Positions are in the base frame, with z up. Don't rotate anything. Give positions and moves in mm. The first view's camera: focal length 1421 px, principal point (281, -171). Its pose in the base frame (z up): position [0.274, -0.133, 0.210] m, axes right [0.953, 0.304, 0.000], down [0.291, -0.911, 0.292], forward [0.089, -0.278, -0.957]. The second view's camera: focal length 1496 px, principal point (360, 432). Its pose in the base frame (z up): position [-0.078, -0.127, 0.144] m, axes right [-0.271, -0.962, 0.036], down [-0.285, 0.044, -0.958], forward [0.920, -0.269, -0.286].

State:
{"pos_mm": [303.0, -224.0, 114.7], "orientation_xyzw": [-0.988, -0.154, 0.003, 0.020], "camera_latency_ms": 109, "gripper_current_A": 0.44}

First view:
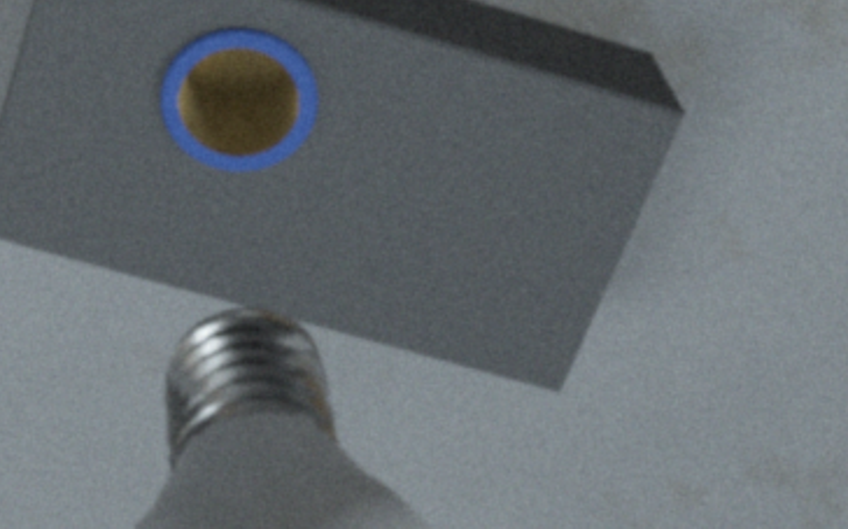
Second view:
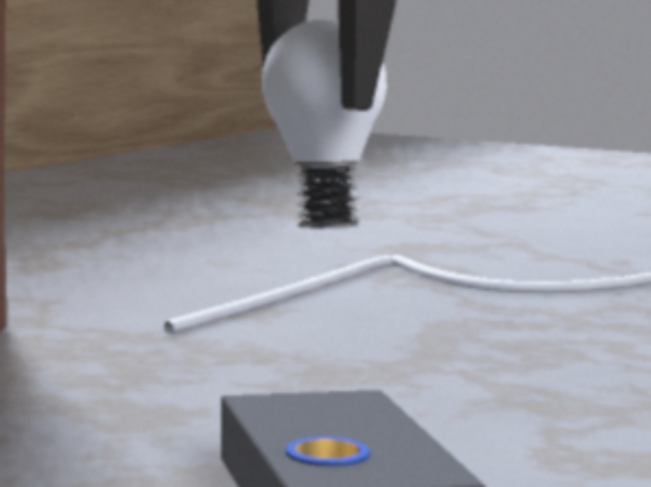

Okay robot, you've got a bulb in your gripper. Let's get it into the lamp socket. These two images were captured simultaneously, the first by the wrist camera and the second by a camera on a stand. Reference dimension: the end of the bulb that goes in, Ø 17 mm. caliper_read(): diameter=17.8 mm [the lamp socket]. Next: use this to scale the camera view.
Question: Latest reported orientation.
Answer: [-0.988, -0.154, 0.003, 0.020]
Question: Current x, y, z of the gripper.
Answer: [303.0, -224.0, 114.7]
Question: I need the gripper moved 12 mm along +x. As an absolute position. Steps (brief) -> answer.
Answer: Now at [303.0, -224.0, 114.7]
Move by [12.0, 0.0, 0.0]
x: 303.0 + 12.0 = 315.0
y: -224.0 + 0.0 = -224.0
z: 114.7 + 0.0 = 114.7
So: [315.0, -224.0, 114.7]
